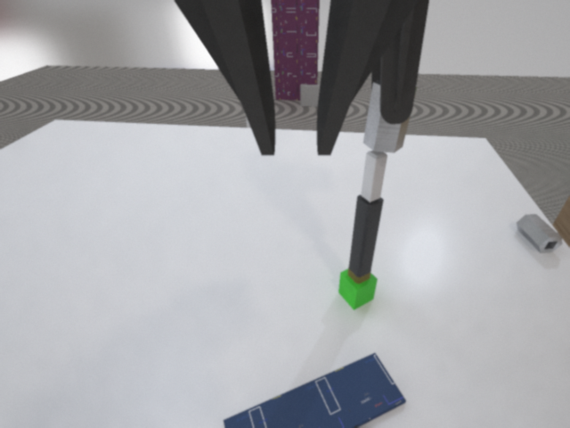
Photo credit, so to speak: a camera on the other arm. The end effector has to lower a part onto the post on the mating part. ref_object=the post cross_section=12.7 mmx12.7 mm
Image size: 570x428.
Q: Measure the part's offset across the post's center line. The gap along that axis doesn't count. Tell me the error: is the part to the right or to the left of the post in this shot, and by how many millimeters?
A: To the right, 3.4 millimeters

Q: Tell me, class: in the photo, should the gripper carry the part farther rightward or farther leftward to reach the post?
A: It should carry it farther leftward.

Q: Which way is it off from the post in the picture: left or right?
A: Right

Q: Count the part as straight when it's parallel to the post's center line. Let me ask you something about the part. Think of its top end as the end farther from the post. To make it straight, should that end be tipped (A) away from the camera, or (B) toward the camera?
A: B
